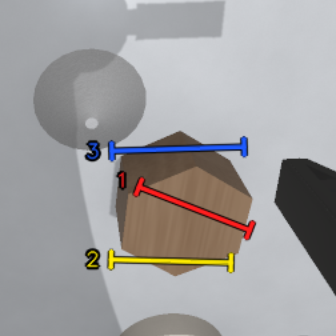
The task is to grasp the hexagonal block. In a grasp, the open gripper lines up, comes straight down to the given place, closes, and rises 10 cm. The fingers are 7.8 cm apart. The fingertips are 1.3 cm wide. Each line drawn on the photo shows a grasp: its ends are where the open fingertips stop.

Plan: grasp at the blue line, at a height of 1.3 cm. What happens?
It slips out as the fingers close.
